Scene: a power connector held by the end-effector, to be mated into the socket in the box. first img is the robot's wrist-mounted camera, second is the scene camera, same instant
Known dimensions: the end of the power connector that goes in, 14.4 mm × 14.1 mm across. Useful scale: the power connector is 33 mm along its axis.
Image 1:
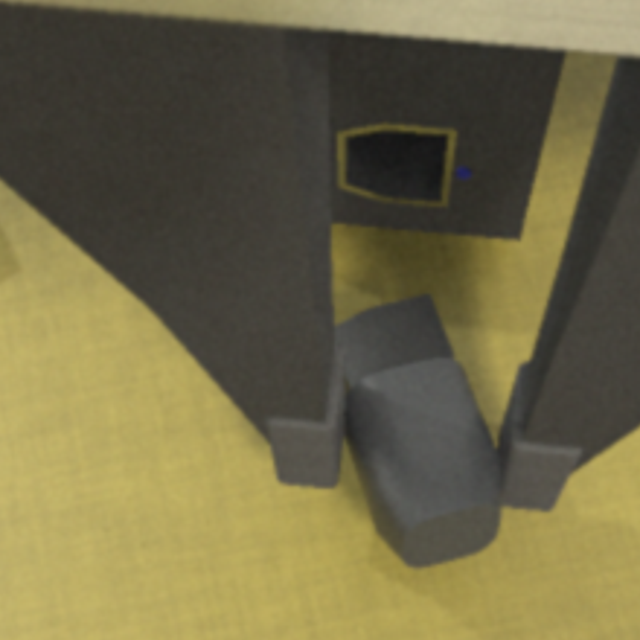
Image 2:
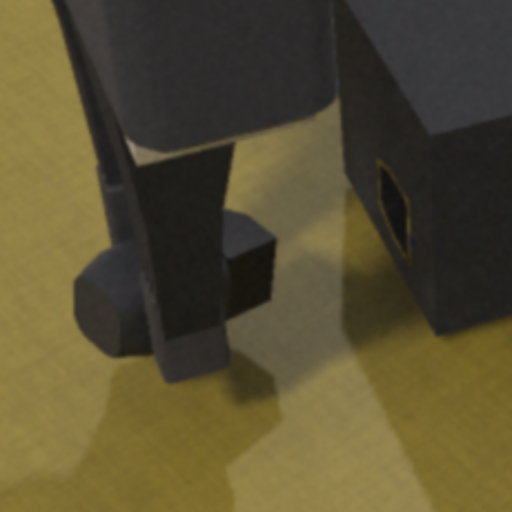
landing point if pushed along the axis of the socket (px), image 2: x=395, y=210
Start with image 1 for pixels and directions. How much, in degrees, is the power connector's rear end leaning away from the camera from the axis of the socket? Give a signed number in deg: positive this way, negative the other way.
-12
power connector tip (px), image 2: x=250, y=249
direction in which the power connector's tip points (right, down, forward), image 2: [0.65, -0.34, 0.67]
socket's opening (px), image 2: x=394, y=208
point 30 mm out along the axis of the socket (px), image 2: x=238, y=250
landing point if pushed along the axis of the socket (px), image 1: x=399, y=165
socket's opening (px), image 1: x=394, y=165
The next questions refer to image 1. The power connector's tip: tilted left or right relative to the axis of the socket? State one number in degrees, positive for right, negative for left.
-22
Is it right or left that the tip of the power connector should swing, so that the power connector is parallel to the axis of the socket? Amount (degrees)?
right, 22 degrees
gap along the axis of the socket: 28 mm
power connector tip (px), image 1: x=379, y=339
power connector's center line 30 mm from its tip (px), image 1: x=444, y=517
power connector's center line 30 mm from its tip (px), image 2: x=111, y=310
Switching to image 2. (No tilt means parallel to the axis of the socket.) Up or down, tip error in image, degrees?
Up 7°
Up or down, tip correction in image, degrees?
Down 7°
